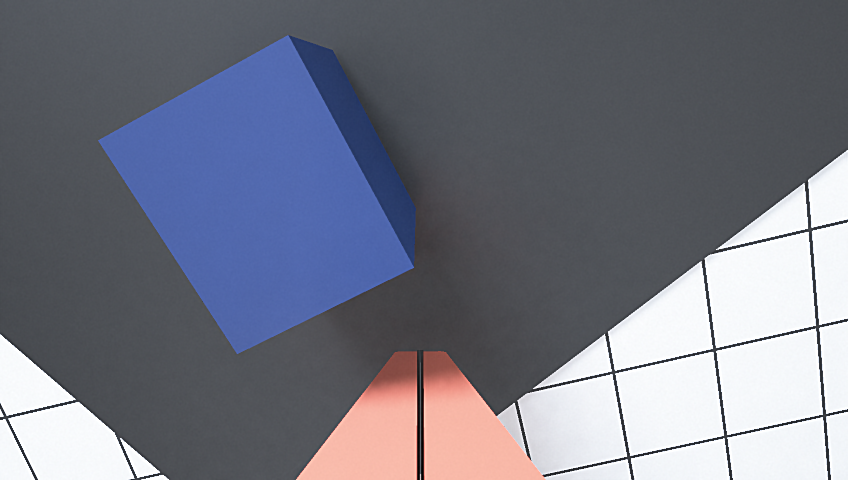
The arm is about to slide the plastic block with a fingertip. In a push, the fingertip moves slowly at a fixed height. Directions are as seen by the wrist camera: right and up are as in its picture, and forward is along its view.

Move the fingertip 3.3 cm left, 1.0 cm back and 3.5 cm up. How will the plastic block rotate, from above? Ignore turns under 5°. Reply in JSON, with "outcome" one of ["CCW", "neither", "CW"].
{"outcome": "CW"}

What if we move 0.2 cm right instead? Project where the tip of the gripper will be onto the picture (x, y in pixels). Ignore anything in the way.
(427, 358)

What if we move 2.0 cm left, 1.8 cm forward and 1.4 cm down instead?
(348, 397)
